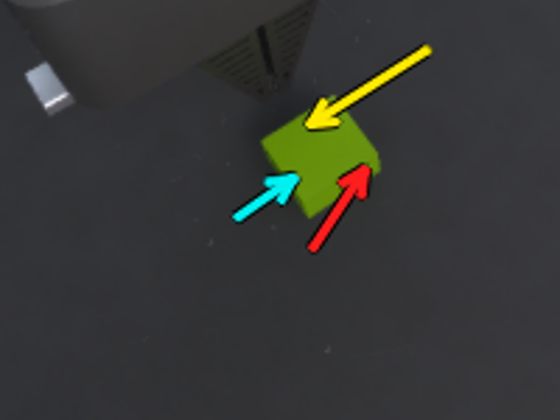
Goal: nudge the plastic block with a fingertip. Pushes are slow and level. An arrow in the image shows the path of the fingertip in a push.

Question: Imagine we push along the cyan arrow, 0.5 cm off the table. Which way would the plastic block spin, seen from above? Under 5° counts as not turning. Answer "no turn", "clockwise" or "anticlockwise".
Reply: no turn
